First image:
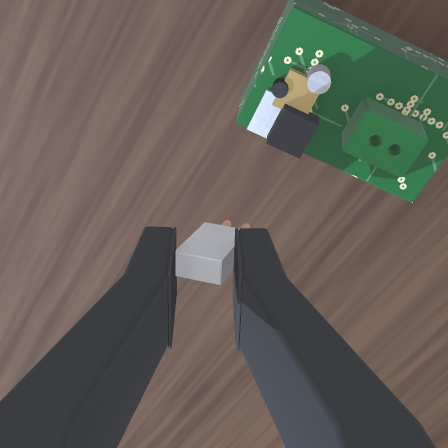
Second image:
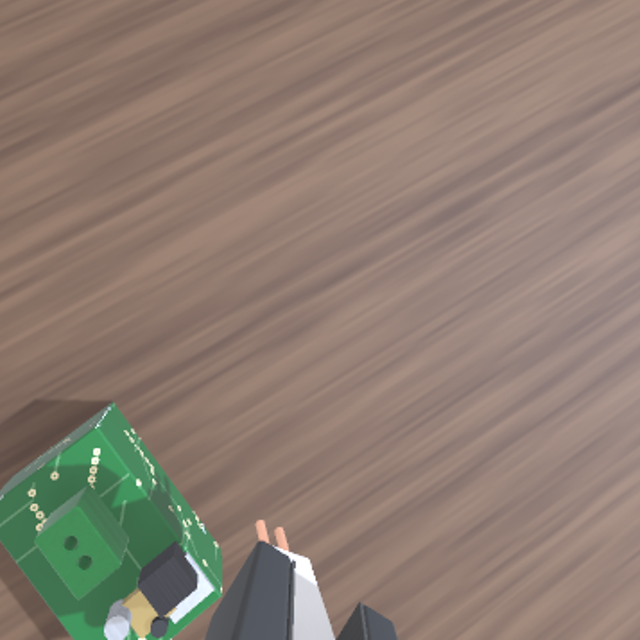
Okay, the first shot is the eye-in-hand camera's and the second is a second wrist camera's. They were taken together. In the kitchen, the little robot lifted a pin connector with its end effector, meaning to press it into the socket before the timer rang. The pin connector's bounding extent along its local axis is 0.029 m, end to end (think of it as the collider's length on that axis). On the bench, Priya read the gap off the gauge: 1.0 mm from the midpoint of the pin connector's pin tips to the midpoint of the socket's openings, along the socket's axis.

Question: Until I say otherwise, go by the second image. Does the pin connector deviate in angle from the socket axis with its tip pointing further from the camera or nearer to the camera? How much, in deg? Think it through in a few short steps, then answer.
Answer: Tip at x=269, y=527
20 mm back along its center line: x=292, y=617
If it were straight, that would be at x=280, y=591
The difference has a component of 28.8 px further from the camera
At about 5.96 px/mm, that's 28.8 / 5.96 = 4.8 mm
Its tail end leans asin(4.8 / 20) = 14° that way, so its tip points nearer to the camera
Answer: nearer, 14°

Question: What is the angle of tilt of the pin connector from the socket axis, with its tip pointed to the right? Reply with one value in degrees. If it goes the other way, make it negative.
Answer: -9

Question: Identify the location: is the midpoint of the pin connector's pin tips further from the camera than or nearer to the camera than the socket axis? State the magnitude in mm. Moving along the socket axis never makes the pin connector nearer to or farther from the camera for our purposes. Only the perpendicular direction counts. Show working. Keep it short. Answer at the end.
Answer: The second image: tip at x=269, y=527, socket at x=77, y=553
The first image: tip at x=236, y=225, socket at x=385, y=146
Let g be the gap along the axis, d the offset away from the second image's camera, and s the offset to the right in the second image
s ≈ 39.7 mm
In the second image it looks -15.7 mm out along the axis: 0.54 g + 0.81 d - 0.24 s = -15.7
In the first image it looks 9.8 mm out along the axis: 0.42 g - 0.9 d + 0.04 s = 9.8
Solving: g = 1.3 mm, d = -8.5 mm
Answer: nearer, 8.5 mm

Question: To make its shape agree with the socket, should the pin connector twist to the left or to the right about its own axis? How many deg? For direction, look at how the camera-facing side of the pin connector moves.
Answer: right, 23°
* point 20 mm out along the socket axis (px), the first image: x=394, y=186
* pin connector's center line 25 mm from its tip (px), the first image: x=202, y=262
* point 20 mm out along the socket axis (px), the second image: x=42, y=628
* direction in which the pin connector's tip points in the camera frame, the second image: [-0.25, -0.19, 0.95]
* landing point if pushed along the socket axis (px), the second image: x=269, y=524
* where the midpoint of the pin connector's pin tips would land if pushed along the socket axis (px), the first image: x=237, y=223
